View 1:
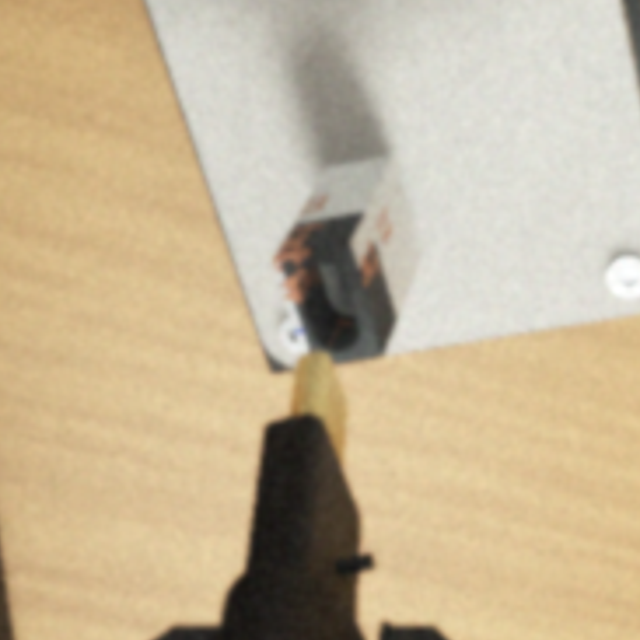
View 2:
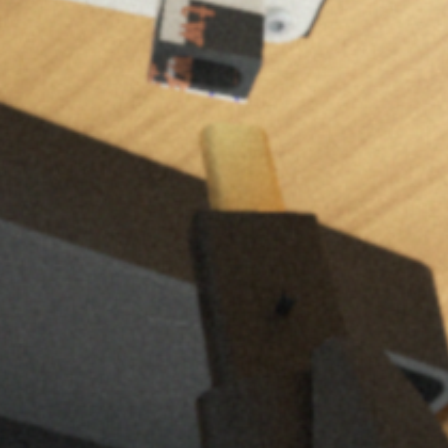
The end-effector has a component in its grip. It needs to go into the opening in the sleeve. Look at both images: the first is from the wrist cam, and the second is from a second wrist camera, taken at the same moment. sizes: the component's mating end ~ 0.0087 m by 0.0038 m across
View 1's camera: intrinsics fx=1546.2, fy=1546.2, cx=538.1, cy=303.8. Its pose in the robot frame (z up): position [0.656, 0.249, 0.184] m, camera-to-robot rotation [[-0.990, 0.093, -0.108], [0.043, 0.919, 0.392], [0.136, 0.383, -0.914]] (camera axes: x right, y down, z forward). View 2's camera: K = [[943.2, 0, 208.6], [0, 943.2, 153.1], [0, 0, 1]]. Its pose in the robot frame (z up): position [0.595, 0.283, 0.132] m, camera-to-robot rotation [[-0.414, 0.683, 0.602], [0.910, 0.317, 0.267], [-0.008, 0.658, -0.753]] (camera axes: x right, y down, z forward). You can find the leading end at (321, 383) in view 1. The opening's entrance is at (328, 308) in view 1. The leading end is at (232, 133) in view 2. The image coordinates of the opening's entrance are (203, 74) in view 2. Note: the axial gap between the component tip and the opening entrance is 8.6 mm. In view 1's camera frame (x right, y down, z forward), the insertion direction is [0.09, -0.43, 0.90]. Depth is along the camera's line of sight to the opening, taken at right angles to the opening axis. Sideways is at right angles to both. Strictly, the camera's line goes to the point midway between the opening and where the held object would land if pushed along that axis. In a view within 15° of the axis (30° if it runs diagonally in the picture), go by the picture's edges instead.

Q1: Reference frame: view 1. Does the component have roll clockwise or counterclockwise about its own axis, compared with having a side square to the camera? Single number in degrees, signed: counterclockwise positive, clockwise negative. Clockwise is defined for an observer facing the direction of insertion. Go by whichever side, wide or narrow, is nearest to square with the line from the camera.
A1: 21.0
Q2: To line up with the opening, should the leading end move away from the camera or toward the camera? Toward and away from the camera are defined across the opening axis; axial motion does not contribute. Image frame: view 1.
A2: toward
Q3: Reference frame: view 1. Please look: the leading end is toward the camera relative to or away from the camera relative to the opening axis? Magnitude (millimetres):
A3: away, 3 mm
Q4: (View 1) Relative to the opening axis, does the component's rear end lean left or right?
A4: right
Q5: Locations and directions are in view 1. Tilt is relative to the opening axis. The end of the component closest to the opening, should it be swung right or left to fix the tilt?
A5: It should be swung right.
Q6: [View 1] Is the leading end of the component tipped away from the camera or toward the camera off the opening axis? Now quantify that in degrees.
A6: toward, 4.6 degrees
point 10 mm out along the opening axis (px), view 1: (306, 353)
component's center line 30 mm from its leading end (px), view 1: (302, 602)
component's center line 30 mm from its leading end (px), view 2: (279, 351)
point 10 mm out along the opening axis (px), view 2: (198, 136)
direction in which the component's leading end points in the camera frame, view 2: [-0.15, -0.76, 0.63]
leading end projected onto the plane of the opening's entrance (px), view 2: (235, 80)
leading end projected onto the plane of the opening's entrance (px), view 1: (339, 344)
